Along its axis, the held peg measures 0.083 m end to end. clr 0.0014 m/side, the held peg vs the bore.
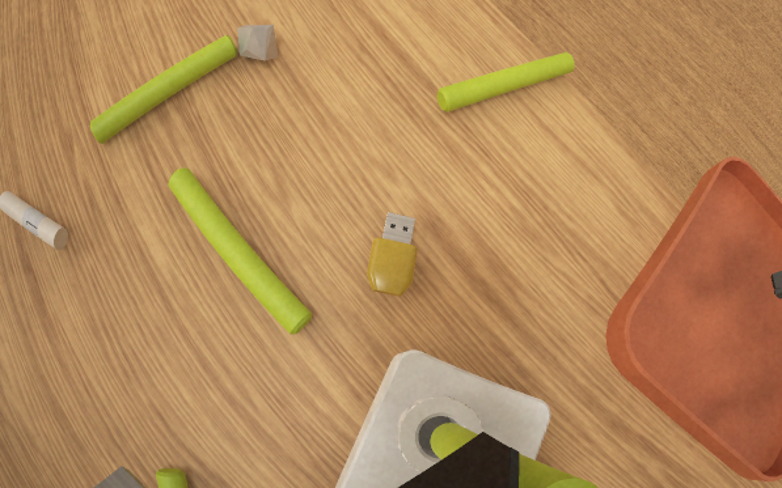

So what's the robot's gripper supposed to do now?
It's lined up and straight, so push it straight in.
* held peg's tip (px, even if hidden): [449, 441]
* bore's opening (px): [442, 438]
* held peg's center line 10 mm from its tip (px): [456, 446]
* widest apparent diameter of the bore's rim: 46 px
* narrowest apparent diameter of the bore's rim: 43 px
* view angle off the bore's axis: 13 deg
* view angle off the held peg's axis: 14 deg
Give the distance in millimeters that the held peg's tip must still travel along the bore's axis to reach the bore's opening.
Can't tell exactly from nearly end-on: probably 0 to 12 mm. A look from the side would help.
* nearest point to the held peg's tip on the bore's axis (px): [447, 442]
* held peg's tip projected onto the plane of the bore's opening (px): [444, 437]
